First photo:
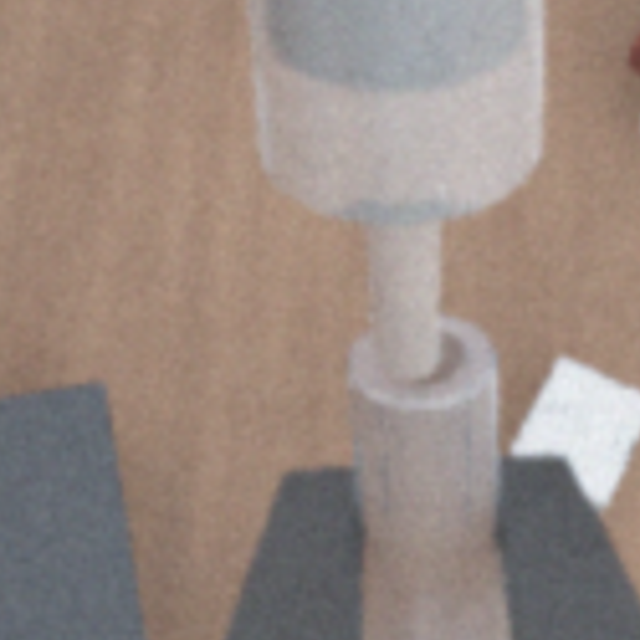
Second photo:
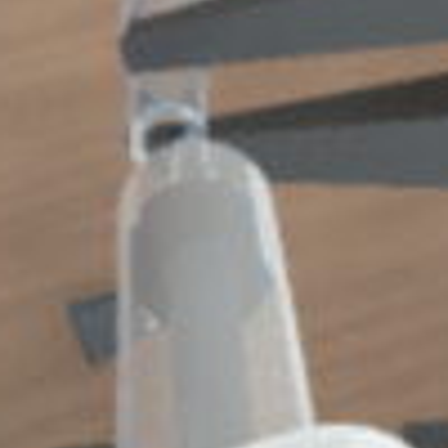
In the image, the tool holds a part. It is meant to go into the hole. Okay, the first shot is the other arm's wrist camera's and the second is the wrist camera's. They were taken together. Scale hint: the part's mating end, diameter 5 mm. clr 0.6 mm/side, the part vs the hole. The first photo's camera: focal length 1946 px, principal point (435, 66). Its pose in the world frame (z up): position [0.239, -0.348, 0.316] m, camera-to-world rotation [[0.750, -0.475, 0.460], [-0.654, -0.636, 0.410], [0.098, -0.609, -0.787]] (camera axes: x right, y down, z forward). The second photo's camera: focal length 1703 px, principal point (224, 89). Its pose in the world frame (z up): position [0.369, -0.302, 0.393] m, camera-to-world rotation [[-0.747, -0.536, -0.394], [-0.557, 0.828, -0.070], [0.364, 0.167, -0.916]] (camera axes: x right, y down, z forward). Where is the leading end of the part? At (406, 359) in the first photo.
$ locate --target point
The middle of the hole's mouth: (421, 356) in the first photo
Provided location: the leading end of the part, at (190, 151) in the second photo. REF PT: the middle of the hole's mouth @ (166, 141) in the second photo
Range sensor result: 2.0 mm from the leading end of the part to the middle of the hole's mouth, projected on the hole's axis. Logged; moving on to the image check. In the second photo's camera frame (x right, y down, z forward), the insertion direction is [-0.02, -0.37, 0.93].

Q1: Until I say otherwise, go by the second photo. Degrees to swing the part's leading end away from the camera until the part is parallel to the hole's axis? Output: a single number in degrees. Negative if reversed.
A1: -1

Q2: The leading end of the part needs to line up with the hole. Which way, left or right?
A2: Left

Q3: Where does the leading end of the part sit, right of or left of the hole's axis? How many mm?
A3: Right, 2.9 mm

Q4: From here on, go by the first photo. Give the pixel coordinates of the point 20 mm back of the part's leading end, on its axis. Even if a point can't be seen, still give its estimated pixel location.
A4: (399, 103)

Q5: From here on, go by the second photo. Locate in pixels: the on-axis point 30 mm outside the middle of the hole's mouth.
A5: (163, 254)

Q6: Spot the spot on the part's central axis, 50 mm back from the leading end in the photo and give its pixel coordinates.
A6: (208, 357)

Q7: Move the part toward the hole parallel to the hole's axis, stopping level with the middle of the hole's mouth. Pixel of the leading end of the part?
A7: (190, 144)

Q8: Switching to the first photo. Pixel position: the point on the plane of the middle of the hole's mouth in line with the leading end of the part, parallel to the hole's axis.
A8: (407, 383)

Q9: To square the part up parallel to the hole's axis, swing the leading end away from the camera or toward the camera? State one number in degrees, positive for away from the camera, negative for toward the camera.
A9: -2

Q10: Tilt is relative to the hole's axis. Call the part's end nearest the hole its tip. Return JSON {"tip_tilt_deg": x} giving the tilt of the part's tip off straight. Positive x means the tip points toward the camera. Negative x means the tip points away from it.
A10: {"tip_tilt_deg": -2}
